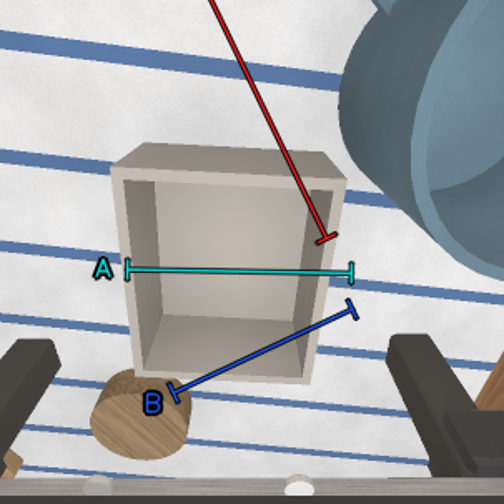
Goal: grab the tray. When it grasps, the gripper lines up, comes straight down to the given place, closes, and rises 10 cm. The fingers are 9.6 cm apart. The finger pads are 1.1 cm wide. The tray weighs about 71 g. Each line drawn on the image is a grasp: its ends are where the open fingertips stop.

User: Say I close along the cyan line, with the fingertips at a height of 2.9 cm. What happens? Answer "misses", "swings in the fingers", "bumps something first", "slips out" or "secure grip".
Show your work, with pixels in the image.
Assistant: Open fingertips: (127, 269) and (351, 273)
Way in: clear.
The fingers overlap it by 1.8 cm from their tips.
Width at the pads: 7.8 cm
Once gripped, the pads press on it head-on.
Weight: about 71 g
Center of mass: (228, 260), 0.1 cm horizontally from the middle of where it's gripped
The pads can hold that.
Answer: secure grip
